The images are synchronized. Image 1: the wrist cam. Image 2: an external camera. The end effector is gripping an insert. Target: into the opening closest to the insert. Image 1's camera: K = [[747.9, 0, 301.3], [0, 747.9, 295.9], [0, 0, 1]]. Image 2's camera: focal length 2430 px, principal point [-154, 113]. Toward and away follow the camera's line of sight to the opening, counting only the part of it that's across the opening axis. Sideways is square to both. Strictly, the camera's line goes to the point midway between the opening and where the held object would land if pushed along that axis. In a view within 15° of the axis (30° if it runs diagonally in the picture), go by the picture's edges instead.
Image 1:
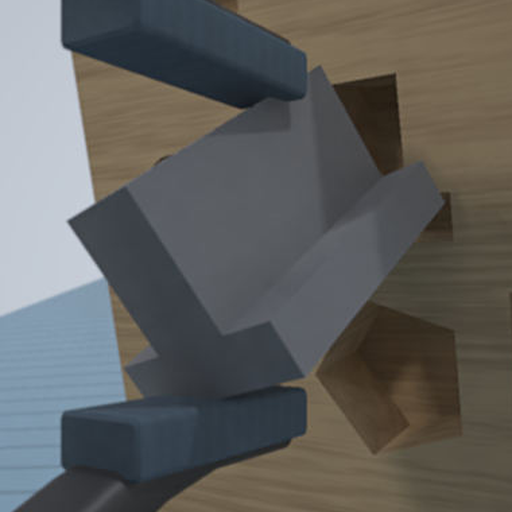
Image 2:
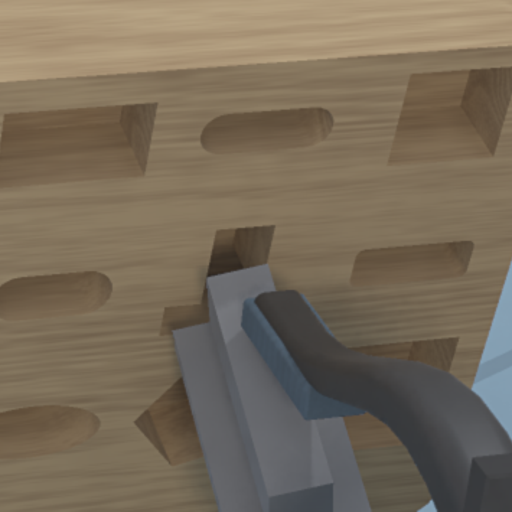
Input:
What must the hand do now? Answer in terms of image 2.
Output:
Swing the insert's back end 9° right and 16° toward the camera, pivoting on its tip. Twist it 17° clockwise, as seen from its back end. Shift the insert 0.0012 m right and 0.0025 m away from the camera. Then guide it straight in.
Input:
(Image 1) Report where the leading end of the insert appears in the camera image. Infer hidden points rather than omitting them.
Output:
[334, 157]
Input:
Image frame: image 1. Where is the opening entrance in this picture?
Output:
[369, 163]
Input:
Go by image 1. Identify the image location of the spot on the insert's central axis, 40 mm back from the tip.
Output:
[203, 268]
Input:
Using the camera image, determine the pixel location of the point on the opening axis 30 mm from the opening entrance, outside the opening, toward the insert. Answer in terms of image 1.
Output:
[277, 174]
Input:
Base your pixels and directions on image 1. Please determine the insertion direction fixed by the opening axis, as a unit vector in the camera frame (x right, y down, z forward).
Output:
[0.53, -0.21, 0.82]
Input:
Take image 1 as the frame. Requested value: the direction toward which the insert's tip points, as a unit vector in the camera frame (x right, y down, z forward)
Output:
[0.47, -0.50, 0.73]
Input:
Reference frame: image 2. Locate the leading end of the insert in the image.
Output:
[238, 302]
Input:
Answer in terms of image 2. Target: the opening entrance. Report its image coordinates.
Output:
[234, 279]
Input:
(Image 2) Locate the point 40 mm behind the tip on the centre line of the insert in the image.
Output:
[288, 474]
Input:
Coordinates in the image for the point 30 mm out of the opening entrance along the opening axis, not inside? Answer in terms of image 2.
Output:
[281, 377]
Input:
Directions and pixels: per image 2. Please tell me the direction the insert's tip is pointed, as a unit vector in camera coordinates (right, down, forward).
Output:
[-0.17, -0.83, 0.53]
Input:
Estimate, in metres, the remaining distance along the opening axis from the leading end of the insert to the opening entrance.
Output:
0.0086 m
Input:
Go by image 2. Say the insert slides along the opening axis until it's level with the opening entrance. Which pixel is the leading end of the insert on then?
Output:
[225, 274]
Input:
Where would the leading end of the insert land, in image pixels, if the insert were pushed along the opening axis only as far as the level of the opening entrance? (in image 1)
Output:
[357, 155]
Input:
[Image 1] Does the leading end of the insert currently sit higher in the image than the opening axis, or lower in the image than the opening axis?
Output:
Higher
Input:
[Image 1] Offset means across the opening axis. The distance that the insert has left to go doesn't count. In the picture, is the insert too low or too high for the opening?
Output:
It's too high in the picture.
